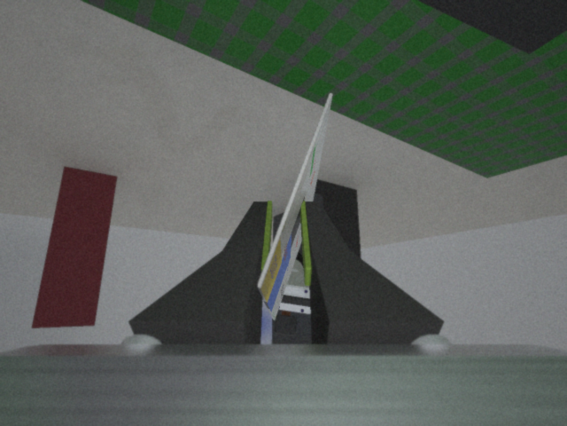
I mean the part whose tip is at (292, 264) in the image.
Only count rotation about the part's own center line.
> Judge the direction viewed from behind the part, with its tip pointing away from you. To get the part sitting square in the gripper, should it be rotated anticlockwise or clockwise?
Anticlockwise
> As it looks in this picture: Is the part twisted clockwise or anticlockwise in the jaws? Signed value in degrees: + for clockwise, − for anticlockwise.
19.1
